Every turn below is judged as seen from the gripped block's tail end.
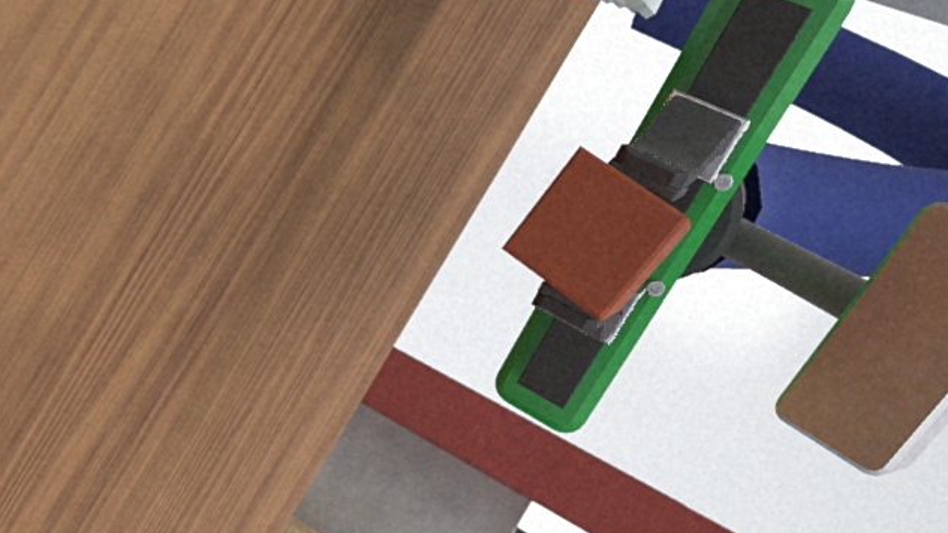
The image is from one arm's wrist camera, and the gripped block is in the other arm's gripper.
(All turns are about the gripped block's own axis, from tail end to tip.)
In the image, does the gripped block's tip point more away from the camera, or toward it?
Toward
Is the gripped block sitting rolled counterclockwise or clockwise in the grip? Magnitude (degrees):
Counterclockwise, 8 deg
